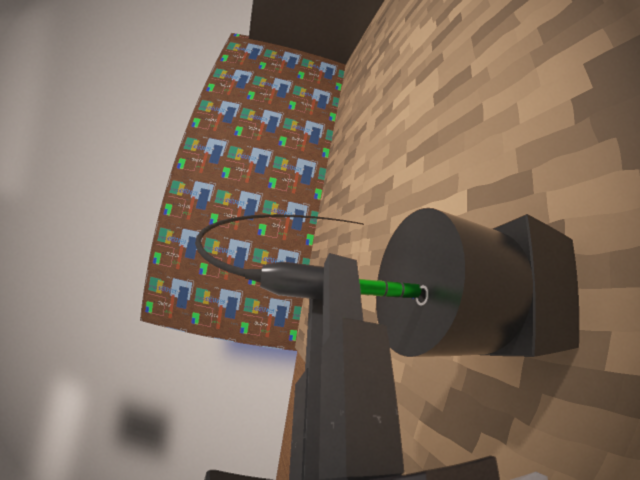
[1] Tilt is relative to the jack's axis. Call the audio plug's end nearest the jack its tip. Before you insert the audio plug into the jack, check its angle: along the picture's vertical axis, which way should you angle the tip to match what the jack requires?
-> Down
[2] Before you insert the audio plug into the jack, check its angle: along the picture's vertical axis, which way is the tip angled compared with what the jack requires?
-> Up
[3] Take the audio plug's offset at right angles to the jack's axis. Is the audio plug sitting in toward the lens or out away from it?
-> in
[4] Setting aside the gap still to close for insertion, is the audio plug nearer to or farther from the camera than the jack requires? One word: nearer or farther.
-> nearer
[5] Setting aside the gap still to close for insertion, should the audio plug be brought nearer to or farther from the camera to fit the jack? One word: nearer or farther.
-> farther
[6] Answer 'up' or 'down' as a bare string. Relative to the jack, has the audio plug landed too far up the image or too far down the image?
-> up
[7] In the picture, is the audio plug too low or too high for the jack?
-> It's too high in the picture.
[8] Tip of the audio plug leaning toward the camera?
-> Yes
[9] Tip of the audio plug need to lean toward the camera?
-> No
